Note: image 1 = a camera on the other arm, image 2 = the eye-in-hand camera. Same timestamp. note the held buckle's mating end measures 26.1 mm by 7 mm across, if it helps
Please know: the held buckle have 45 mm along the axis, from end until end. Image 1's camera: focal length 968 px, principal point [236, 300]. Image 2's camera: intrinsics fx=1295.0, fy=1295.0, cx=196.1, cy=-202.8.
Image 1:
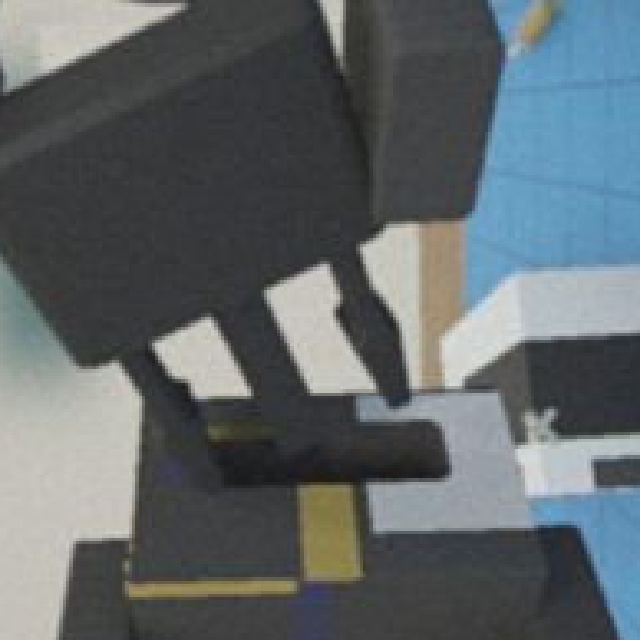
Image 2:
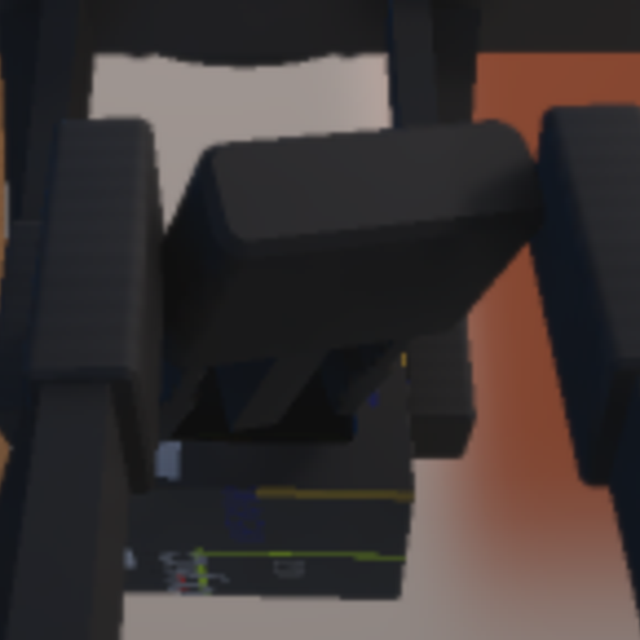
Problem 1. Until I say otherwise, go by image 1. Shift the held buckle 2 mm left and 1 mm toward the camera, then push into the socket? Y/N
No. That move goes the wrong way. Tilt the held buckle's back end 17 deg right, pivoting on its tip. Roll it 15 deg clockwise, as seen from its back end. Shift the held buckle 2 mm right and 1 mm toward the camera. Then push it straight in.

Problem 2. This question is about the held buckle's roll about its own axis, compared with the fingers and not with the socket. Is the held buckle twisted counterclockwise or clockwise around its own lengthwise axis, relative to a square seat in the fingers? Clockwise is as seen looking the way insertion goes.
Counterclockwise

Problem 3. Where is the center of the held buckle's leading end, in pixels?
[298, 426]

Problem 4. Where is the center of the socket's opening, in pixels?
[317, 453]

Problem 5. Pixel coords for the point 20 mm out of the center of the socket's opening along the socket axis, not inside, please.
[320, 317]

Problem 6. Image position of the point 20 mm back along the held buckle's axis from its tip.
[234, 294]

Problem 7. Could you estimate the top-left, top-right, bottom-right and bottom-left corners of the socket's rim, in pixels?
[189, 427], [441, 418], [454, 480], [187, 489]

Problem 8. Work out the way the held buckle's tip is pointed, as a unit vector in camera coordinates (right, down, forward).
[0.33, 0.68, 0.65]

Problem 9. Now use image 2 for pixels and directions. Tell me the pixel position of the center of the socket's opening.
[227, 401]

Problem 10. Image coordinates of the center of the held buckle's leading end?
[243, 395]

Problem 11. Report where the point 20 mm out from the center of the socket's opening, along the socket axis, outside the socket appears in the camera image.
[216, 319]

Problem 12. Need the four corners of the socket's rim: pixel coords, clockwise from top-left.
[104, 361], [353, 364], [357, 444], [96, 440]

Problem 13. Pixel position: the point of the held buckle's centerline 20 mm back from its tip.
[297, 312]

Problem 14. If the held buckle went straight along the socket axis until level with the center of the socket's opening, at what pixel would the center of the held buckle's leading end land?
[245, 409]

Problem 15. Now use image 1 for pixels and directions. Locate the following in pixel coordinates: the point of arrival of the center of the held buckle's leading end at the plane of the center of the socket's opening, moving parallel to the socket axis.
[298, 448]
